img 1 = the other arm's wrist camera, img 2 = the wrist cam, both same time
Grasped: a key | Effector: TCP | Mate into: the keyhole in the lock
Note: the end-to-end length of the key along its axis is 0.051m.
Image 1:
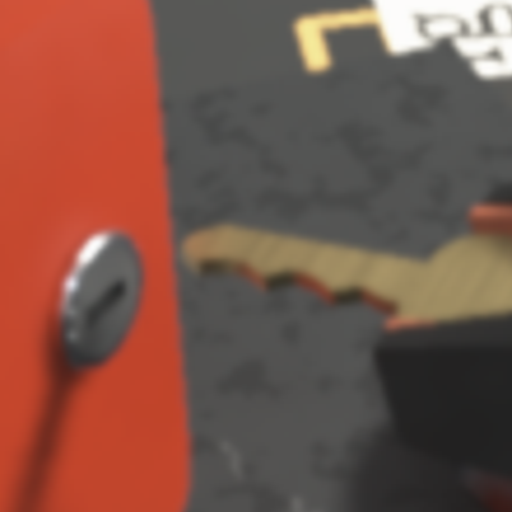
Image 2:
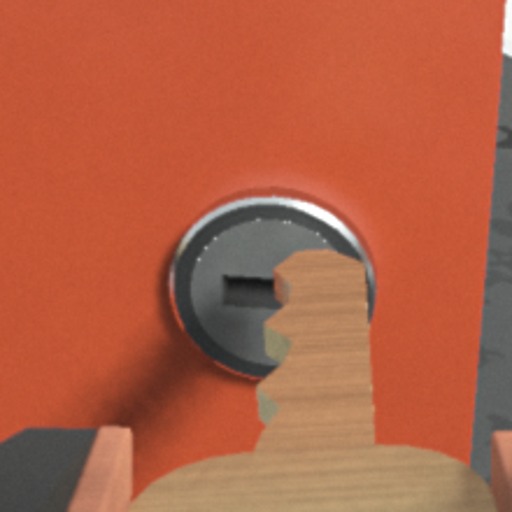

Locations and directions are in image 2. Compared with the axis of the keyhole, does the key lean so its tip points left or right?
left
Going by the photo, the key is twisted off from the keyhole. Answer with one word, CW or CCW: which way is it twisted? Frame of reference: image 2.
CCW
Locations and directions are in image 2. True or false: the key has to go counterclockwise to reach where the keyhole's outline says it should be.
False.
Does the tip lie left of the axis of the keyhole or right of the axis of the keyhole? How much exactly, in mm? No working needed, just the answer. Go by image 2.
right, 2.9 mm
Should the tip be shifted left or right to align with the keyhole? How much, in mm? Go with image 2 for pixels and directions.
left, 2.9 mm
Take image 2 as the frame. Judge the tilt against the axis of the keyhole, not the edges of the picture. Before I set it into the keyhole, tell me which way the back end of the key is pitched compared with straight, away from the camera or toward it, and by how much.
Toward the camera by 4°
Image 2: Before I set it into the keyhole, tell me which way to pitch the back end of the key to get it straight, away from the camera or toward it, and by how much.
Away from the camera by 4°
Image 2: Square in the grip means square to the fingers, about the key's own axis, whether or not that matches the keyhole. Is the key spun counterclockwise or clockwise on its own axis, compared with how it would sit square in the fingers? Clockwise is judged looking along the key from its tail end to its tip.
counterclockwise
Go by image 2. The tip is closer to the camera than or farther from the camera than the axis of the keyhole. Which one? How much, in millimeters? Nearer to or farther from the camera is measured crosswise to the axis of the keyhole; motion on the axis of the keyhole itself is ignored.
closer, 8.9 mm
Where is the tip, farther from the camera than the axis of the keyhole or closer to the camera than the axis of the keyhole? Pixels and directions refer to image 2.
closer
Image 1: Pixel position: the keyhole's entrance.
(105, 302)
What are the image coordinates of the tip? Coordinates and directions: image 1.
(188, 248)
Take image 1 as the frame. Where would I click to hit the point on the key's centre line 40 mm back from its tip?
(502, 309)
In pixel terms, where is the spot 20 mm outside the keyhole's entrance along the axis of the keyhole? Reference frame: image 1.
(244, 347)
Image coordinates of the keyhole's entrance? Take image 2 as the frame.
(271, 293)
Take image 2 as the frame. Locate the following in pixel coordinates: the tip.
(313, 264)
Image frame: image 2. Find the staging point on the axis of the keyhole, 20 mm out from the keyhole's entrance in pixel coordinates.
(244, 424)
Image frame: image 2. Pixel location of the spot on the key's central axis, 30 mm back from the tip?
(310, 475)
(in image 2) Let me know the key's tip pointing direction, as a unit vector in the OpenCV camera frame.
[0.00, -0.30, 0.96]
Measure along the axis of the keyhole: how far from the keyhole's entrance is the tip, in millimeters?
10.2 mm
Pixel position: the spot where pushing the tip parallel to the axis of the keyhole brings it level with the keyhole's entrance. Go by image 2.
(323, 207)
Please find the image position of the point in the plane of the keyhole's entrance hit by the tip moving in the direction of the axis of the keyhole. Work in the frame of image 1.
(118, 228)
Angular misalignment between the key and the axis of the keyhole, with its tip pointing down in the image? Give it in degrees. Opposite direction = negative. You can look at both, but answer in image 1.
5
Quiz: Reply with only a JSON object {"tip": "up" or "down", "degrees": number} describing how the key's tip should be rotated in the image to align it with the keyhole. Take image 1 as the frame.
{"tip": "up", "degrees": 5}
